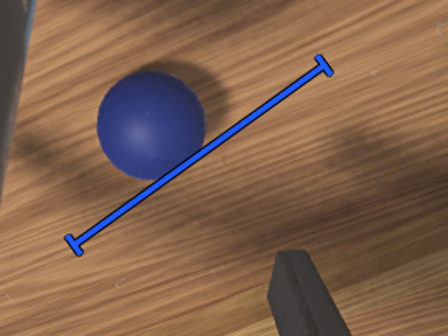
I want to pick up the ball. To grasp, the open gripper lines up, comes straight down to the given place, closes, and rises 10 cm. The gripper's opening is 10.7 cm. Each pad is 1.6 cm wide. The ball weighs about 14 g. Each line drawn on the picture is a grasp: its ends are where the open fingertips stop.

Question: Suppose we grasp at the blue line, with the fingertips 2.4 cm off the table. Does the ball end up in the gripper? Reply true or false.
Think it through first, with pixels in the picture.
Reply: Open fingertips: [73, 245] and [324, 65]
Way in: clear.
The fingers overlap it by 1.0 cm from their tips.
They meet a corner or a slope.
That's too steep for friction to hold.
Answer: false
